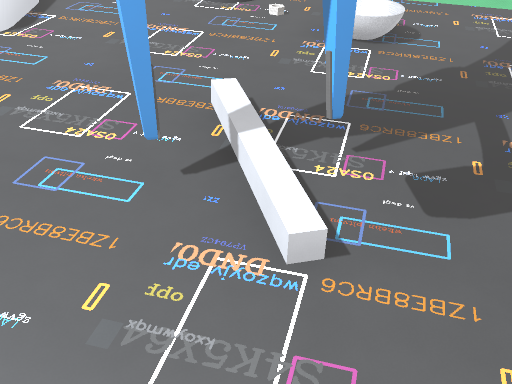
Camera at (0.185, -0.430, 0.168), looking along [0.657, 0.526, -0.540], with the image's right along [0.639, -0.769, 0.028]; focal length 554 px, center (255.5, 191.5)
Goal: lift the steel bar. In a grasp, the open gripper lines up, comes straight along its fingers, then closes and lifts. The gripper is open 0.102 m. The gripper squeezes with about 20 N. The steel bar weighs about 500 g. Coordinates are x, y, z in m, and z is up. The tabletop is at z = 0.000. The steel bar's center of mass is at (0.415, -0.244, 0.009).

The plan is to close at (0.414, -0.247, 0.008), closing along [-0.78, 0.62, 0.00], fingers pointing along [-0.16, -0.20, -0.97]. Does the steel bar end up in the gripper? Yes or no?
Yes
